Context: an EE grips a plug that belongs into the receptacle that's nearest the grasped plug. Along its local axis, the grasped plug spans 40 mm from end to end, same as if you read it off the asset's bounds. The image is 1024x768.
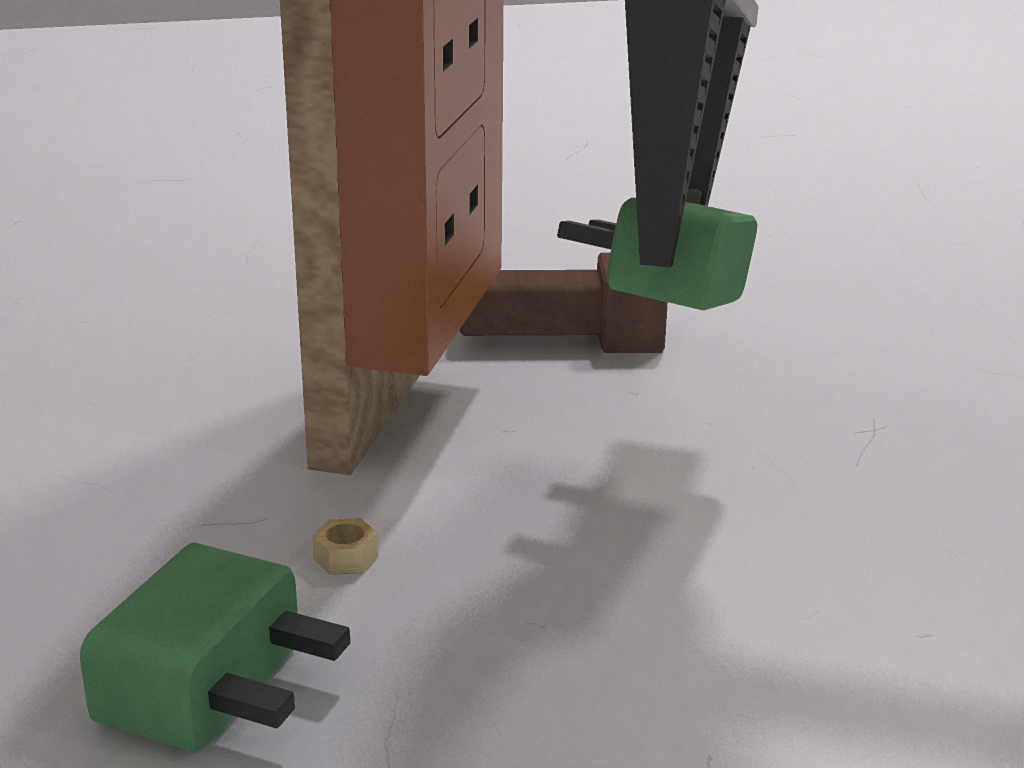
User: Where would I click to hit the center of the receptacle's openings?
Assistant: (461, 214)
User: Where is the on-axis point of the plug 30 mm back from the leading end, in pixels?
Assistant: (694, 253)
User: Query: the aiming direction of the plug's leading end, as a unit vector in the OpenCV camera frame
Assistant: [-0.91, -0.24, 0.33]
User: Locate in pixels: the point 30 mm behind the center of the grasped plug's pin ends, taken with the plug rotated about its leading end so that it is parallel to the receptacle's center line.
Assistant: (699, 239)
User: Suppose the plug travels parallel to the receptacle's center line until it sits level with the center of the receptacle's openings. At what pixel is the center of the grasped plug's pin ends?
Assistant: (460, 216)
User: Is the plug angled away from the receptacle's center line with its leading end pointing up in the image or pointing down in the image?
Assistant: Up
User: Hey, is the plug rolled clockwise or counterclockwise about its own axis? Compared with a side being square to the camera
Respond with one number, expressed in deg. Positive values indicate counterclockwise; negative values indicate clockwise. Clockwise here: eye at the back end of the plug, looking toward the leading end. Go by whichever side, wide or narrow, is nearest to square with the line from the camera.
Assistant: 5
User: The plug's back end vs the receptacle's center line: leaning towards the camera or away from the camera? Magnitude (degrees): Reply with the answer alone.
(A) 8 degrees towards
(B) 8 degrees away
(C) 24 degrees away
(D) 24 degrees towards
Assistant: A
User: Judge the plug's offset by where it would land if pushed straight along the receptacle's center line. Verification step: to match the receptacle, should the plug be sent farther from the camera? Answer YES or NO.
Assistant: YES
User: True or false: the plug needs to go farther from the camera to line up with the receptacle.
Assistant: True
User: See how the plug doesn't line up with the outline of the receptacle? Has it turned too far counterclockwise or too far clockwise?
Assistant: clockwise
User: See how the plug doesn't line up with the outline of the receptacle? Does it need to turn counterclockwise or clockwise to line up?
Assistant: counterclockwise
